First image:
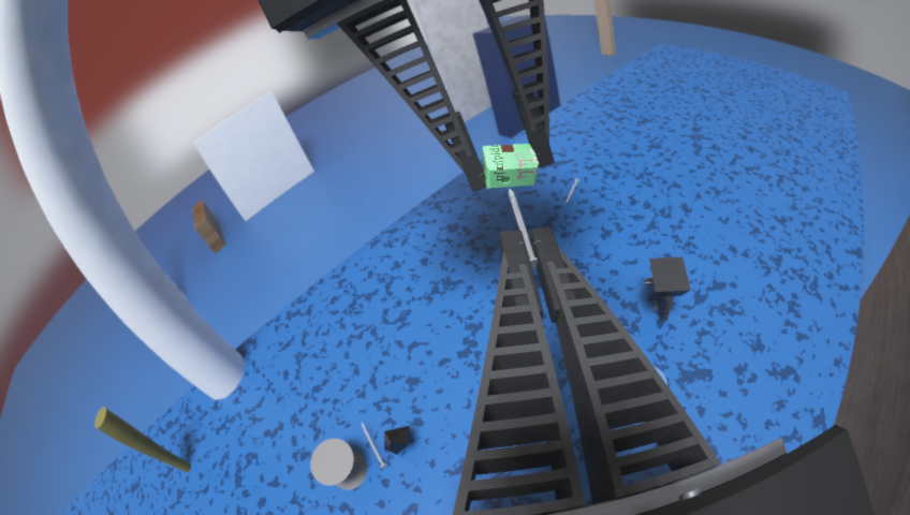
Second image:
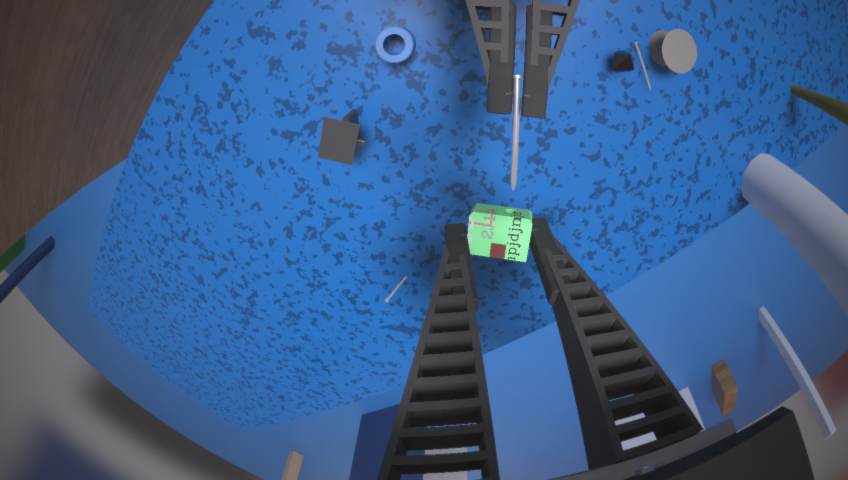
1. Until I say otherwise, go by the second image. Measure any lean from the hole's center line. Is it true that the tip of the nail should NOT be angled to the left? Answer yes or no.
no
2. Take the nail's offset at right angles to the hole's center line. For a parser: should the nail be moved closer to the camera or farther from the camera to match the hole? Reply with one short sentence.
It should be moved farther from the camera.
